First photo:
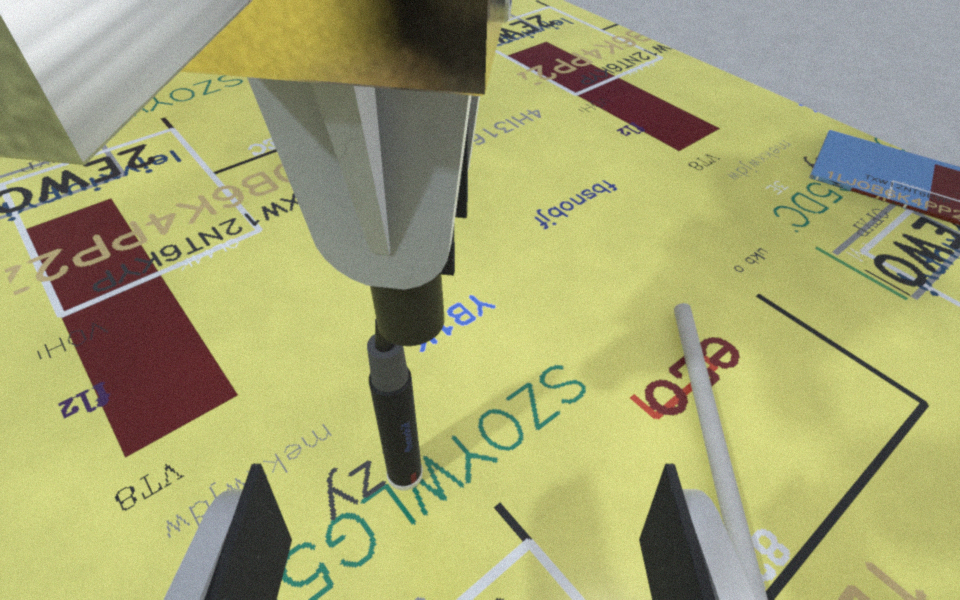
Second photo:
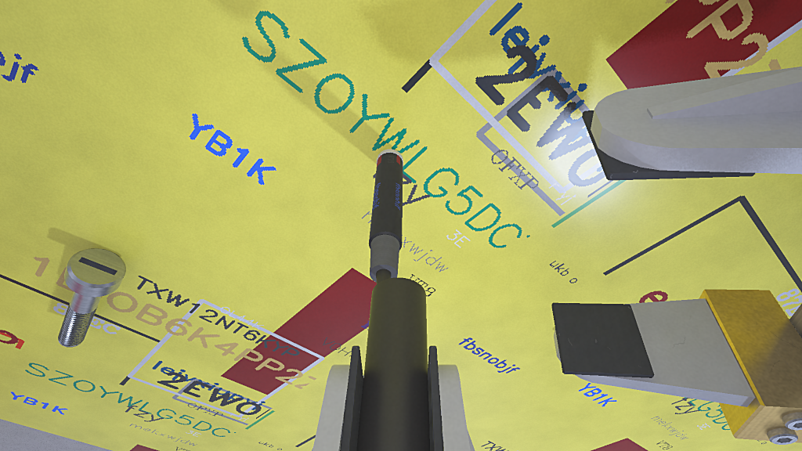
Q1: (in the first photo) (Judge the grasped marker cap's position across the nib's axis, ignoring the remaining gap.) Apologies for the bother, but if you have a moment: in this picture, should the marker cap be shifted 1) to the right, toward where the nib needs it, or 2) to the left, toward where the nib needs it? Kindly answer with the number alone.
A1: 2
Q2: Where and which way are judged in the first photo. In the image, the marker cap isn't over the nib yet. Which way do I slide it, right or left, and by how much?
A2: Left, 6 mm
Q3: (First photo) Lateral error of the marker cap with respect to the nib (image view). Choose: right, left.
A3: Right
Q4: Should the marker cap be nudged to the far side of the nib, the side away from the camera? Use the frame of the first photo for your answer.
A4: Yes
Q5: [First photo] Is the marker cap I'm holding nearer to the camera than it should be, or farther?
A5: It's nearer than it should be.
